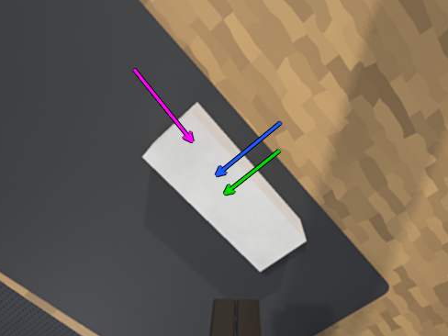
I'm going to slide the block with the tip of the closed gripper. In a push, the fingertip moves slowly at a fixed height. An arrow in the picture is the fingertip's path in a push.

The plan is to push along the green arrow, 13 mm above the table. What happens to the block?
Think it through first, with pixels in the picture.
The push goes from (278, 151) to (225, 193).
In the picture, it goes mostly left.
The center of mass is at (230, 191).
The push's line passes through the center of mass.
Pushing left, through the center of mass, slides it with almost no turn.
Answer: It slides along with almost no turn.
